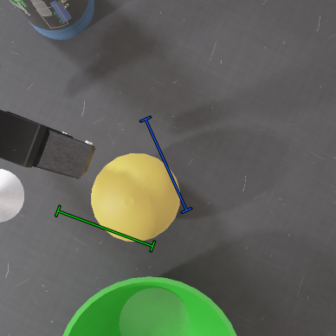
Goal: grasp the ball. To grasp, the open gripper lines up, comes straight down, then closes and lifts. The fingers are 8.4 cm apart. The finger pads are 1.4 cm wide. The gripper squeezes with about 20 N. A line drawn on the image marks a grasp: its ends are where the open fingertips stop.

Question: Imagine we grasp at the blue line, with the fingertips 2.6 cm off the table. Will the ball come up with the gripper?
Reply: No.
